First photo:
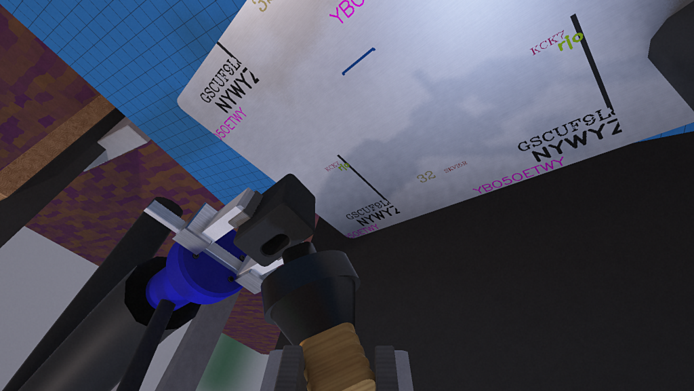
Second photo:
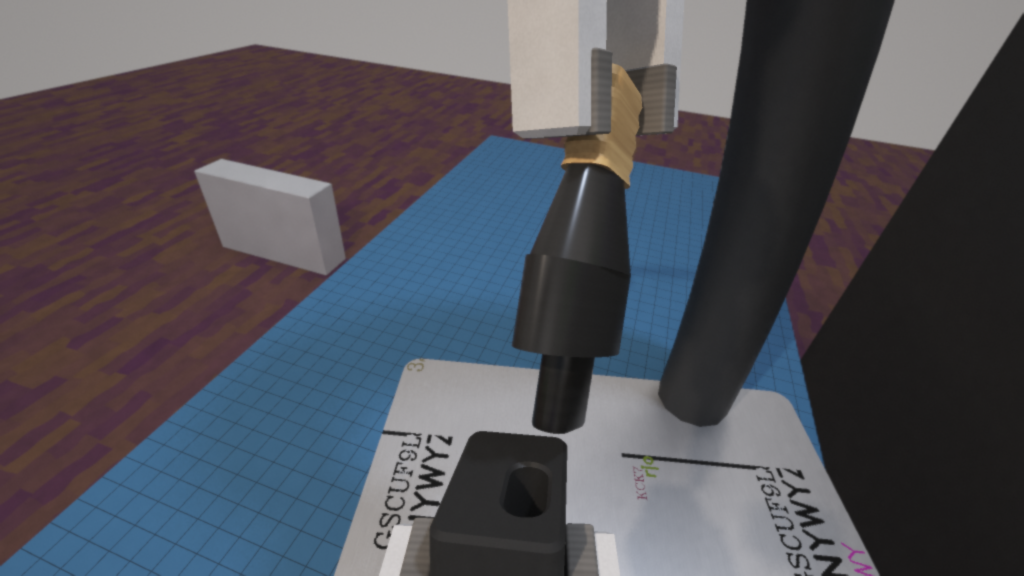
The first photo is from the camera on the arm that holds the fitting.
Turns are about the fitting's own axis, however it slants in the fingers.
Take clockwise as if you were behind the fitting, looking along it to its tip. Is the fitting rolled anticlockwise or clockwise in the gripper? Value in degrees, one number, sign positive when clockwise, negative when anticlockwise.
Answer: -10
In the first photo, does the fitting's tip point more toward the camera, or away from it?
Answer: away
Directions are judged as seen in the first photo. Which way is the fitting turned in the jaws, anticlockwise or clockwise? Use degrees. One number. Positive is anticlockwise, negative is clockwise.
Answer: +10
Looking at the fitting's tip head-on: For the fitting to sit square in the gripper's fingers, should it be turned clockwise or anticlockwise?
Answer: anticlockwise
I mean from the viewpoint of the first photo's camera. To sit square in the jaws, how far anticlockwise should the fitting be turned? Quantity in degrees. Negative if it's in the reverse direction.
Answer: -10
